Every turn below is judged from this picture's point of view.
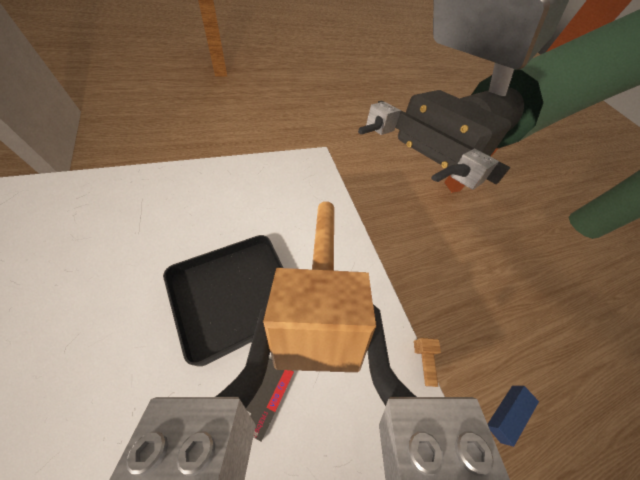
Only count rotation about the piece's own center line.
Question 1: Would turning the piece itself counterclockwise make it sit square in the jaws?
Yes

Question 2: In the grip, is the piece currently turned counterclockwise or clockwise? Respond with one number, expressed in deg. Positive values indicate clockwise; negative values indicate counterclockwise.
+4
